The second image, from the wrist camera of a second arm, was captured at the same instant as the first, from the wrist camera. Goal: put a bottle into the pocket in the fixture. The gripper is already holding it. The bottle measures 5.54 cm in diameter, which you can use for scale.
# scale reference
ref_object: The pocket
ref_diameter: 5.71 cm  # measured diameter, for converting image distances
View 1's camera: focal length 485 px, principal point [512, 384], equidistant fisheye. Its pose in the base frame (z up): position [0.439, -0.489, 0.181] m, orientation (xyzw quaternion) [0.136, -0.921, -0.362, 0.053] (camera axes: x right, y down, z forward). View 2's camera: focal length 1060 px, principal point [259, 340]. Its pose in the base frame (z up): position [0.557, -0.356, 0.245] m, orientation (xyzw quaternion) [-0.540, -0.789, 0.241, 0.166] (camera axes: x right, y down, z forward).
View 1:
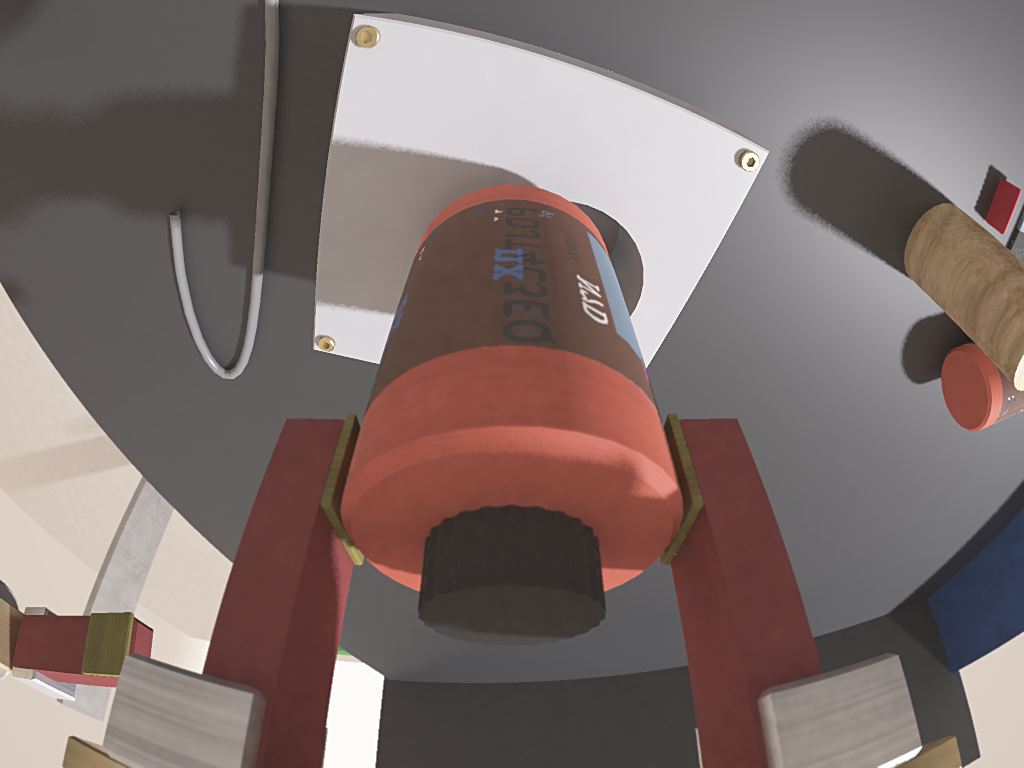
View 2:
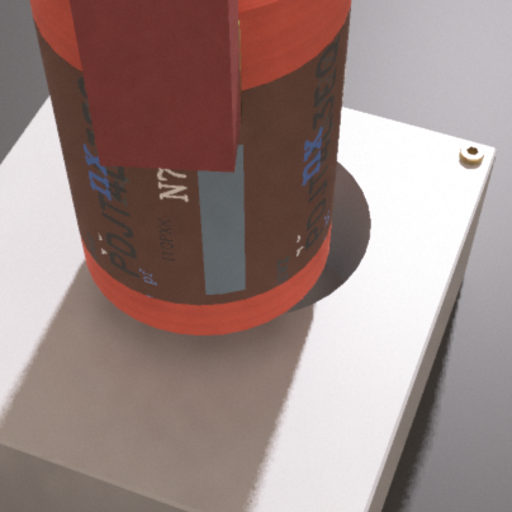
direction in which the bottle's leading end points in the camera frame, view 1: [0.00, -0.68, 0.73]
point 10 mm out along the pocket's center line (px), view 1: [556, 303]
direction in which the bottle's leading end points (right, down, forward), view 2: [0.00, 0.56, 0.83]
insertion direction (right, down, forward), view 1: [0.00, -0.68, 0.73]
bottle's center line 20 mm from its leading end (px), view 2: [203, 178]
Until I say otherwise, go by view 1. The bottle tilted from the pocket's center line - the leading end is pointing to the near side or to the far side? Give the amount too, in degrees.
0°
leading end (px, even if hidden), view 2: [207, 239]
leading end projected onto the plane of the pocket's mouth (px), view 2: [208, 260]
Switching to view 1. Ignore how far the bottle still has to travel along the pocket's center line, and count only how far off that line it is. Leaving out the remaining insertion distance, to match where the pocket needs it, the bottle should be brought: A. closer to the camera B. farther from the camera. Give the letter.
B
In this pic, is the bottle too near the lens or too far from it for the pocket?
Too near
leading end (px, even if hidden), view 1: [511, 272]
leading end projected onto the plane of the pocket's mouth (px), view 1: [511, 259]
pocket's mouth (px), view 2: [251, 219]
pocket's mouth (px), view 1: [554, 285]
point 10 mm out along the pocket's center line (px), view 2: [251, 191]
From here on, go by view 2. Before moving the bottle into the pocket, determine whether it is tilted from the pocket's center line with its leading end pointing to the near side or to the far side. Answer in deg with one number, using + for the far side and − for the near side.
0
